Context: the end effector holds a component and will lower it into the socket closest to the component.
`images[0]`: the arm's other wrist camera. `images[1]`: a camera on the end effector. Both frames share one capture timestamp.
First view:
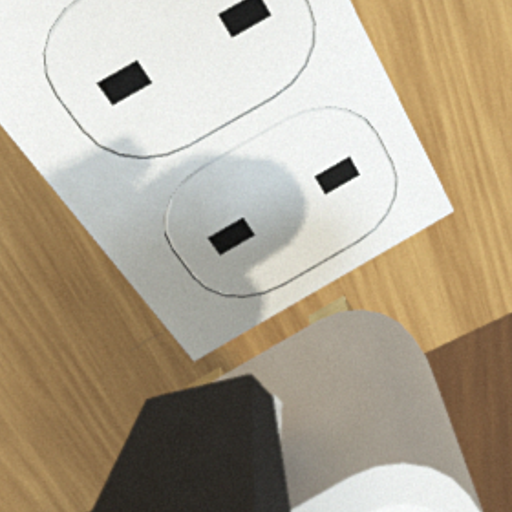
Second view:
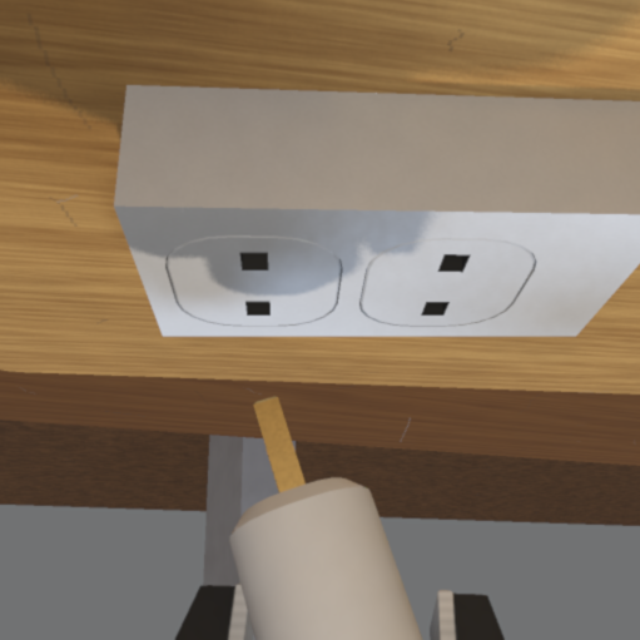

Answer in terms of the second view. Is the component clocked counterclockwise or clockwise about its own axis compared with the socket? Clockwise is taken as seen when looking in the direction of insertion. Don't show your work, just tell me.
Counterclockwise
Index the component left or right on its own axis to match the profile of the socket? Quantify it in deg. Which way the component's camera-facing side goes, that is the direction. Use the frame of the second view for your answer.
3 degrees right
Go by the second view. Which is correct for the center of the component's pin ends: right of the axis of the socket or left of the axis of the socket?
Right
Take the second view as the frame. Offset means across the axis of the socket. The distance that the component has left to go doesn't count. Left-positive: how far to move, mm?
3 mm
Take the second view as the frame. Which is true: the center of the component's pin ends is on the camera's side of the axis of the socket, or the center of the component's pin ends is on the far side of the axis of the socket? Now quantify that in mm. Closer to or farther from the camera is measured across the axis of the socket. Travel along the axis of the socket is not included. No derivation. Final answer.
11 mm to the camera's side
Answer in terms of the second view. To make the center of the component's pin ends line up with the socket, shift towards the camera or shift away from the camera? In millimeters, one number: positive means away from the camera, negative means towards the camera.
11
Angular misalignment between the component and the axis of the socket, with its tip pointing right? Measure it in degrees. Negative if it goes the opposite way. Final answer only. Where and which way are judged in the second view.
-17
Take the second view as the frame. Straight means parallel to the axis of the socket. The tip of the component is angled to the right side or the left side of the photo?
It is angled to the left side.
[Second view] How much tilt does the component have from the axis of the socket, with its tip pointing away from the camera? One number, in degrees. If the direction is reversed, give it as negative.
6
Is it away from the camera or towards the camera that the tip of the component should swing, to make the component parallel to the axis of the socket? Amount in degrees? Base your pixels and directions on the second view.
6 degrees towards
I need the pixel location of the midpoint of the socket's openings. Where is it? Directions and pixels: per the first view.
x=284, y=205
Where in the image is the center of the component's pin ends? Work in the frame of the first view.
x=270, y=349
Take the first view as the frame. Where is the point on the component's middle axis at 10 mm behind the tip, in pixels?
x=274, y=387
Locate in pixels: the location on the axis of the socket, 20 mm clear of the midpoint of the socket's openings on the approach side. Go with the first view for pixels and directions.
x=317, y=276
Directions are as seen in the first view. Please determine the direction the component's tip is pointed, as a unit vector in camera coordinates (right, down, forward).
[-0.11, -0.29, 0.95]
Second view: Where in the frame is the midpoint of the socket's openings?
x=256, y=286
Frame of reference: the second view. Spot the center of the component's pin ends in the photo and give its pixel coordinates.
x=272, y=427
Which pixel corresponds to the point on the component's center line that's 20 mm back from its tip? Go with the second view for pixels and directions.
x=306, y=538
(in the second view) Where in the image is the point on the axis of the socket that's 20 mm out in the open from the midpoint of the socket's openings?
x=254, y=380
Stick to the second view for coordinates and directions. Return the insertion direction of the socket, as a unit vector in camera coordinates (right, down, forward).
[-0.04, -0.91, 0.41]
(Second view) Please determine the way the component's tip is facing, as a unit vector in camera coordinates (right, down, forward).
[-0.33, -0.84, 0.44]
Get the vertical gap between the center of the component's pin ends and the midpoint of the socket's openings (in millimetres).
32
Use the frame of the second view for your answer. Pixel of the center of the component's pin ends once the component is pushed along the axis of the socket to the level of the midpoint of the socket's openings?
x=274, y=262
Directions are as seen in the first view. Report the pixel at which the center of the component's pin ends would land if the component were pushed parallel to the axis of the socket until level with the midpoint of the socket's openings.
x=222, y=223
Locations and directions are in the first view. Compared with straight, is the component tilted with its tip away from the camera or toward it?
It's tilted with its tip away from the camera.
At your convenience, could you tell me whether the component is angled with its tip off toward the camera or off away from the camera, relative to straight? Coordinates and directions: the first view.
Away
